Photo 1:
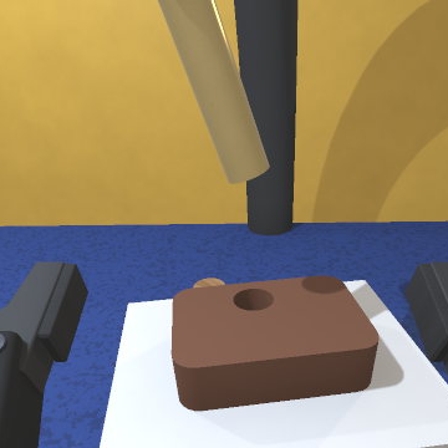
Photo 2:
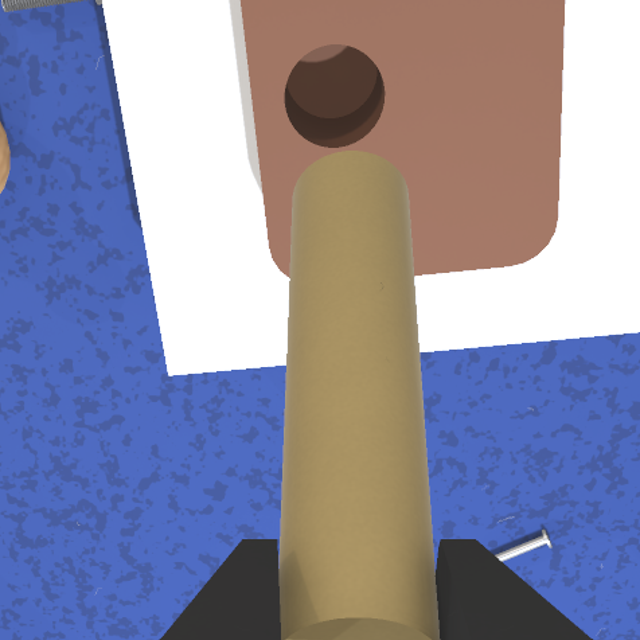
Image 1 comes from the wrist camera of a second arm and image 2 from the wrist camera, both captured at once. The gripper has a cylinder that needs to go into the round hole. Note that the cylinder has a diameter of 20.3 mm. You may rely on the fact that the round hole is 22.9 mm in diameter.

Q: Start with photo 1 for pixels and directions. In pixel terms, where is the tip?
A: (248, 174)
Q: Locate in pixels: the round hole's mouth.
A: (253, 299)
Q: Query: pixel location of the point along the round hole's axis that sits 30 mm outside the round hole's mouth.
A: (252, 250)
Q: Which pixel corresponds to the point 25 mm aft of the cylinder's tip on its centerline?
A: (229, 119)
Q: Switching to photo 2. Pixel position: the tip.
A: (350, 200)
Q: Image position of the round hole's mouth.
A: (334, 97)
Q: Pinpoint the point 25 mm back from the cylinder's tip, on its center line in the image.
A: (351, 296)
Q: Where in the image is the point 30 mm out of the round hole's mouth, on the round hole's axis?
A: (339, 133)
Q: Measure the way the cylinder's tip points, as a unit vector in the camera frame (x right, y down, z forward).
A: [0.04, -0.78, 0.63]
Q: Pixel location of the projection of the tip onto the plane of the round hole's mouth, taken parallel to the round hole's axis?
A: (336, 101)
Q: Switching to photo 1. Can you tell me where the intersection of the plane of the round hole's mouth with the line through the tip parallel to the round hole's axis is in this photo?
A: (251, 299)
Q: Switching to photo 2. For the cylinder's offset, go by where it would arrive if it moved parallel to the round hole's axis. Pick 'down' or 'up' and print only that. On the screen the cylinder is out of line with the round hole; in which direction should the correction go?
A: up
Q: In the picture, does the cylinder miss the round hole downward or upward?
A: It misses downward in the picture.
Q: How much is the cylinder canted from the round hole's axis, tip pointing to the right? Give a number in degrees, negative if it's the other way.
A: 1
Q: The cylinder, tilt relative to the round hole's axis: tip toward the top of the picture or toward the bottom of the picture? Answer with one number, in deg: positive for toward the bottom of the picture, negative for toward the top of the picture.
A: -18
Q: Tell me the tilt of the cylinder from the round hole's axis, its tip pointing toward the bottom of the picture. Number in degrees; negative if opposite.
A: -18
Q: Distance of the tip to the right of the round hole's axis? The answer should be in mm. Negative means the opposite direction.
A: 0.5
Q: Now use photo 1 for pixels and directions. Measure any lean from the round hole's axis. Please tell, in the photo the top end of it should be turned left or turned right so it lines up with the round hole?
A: right
